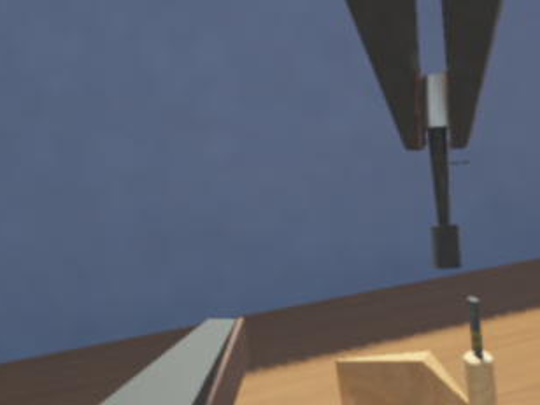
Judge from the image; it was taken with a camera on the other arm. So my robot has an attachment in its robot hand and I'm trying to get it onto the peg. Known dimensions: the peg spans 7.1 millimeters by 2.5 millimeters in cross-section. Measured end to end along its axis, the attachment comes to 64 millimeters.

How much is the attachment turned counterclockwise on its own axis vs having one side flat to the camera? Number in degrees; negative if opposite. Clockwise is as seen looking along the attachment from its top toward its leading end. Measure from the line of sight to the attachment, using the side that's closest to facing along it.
10
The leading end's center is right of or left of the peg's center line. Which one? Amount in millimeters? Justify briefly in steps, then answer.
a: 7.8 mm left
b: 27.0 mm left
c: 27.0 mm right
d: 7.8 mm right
Leading end at (447, 267), peg at (472, 299)
Gap along the axis ≈ 11.5 mm
Pushed straight on, it lands at (450, 299)
Its miss has a component of 22.5 px left
Scale that way ≈ 2.89 px/mm
Offset = 22.5 / 2.89 = 7.8 mm
Answer: a
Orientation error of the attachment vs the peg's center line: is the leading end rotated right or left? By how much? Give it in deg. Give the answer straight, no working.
1° left
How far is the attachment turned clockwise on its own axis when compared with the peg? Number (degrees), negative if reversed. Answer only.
6
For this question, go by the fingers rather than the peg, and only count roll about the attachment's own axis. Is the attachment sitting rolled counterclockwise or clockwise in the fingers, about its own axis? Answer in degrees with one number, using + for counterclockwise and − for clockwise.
19
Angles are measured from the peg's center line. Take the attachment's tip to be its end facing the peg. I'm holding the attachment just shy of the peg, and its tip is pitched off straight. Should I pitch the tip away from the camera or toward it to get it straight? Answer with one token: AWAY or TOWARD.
AWAY
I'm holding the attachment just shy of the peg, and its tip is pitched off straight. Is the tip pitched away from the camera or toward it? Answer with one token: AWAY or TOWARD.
TOWARD
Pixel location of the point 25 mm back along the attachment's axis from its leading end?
(441, 194)
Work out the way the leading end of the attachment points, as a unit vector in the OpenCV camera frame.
[0.08, 0.99, 0.10]
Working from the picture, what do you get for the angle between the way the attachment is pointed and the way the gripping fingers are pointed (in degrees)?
17
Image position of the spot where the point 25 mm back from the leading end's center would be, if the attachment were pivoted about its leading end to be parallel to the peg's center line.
(439, 195)
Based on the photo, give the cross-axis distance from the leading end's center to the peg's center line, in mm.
8.1
